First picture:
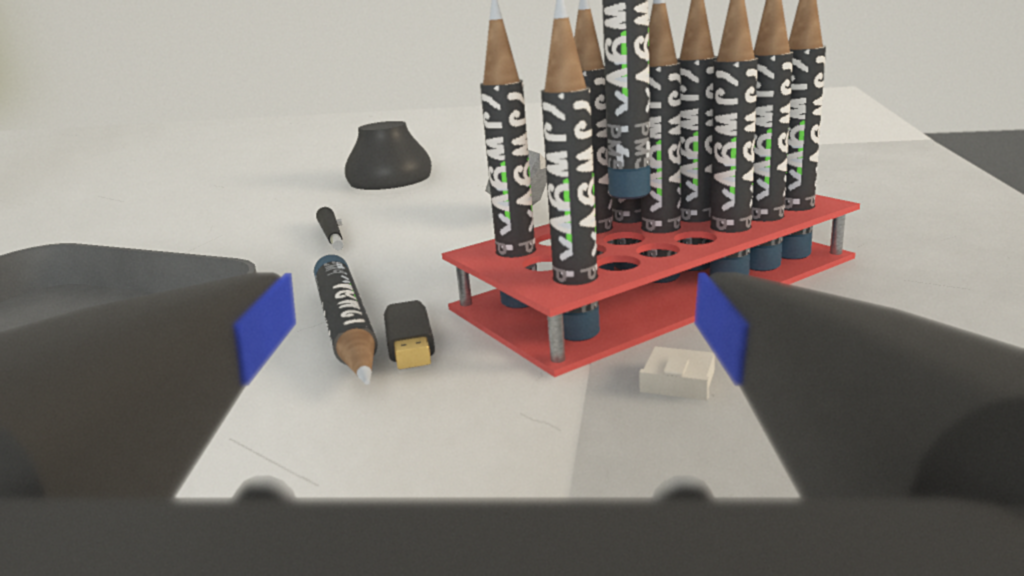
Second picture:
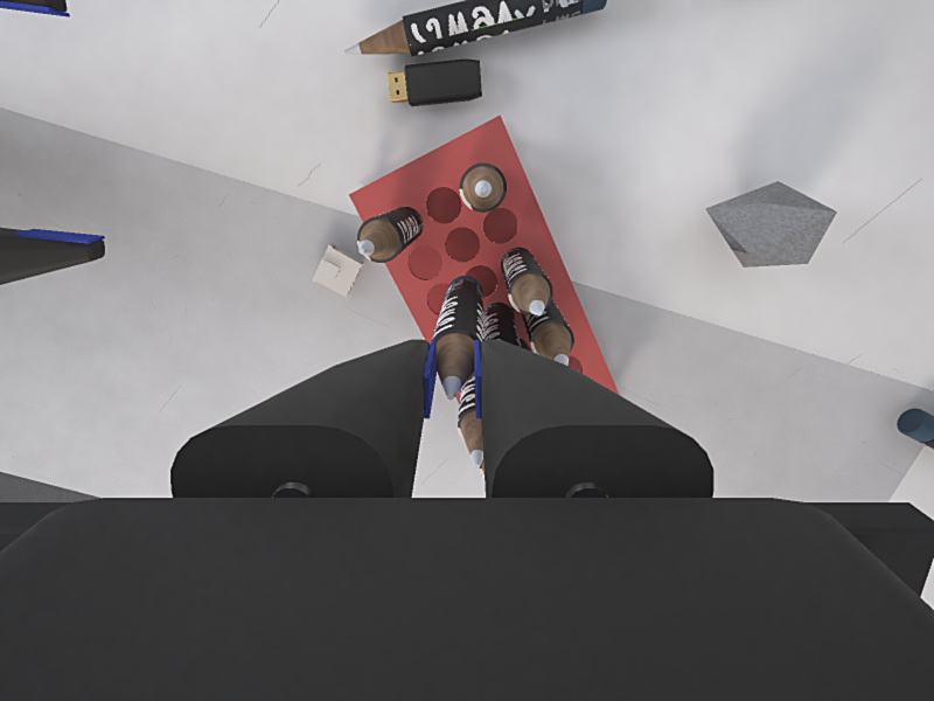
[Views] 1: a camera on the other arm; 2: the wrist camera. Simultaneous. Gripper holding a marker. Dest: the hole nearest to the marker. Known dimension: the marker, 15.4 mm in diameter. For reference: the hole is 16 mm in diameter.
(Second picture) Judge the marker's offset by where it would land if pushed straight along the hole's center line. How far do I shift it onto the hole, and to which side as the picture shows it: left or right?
7 mm to the right
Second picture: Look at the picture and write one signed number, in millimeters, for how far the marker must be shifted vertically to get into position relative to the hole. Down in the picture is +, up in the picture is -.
-1 mm
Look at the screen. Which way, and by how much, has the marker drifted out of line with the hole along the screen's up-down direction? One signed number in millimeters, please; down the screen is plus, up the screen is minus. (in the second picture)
+1 mm
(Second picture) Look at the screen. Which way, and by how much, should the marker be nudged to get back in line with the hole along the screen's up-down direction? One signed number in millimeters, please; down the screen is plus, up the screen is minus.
-1 mm
